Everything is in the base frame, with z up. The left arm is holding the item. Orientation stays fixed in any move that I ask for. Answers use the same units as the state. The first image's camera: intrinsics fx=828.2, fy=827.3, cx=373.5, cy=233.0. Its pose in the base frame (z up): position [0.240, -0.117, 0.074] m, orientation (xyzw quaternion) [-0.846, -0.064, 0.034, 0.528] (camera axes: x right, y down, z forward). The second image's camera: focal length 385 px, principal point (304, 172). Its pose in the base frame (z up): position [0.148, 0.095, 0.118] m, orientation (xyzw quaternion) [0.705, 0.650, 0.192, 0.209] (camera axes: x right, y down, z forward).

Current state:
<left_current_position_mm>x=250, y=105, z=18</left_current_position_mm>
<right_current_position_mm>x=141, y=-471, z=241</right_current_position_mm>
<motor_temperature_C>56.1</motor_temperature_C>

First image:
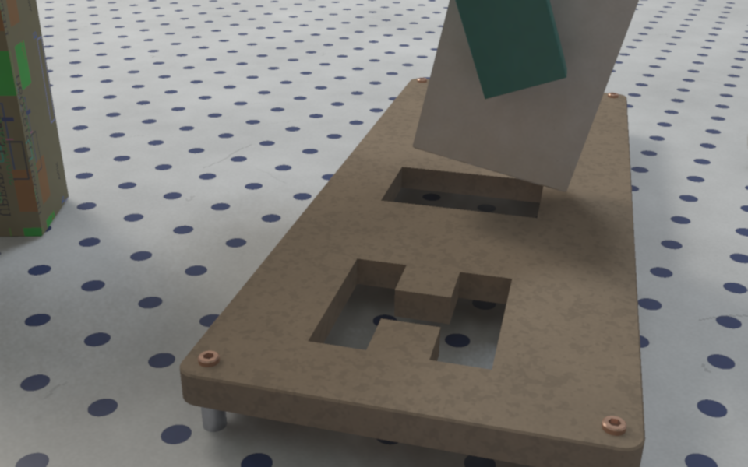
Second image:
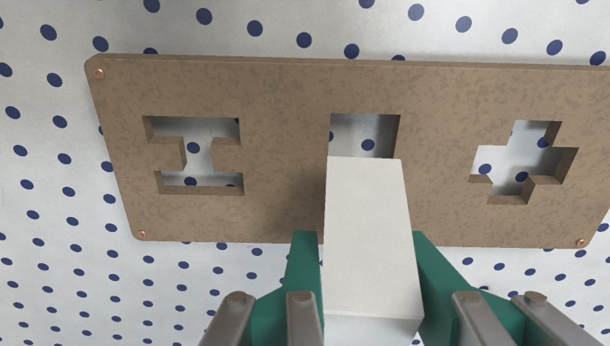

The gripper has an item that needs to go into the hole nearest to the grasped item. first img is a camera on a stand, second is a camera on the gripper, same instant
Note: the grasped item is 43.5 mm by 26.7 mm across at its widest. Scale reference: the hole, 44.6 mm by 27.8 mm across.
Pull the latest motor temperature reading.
56.1 C

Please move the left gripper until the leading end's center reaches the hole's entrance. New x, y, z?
x=243, y=107, z=4

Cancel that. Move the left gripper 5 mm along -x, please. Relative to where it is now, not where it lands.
x=-5, y=0, z=0
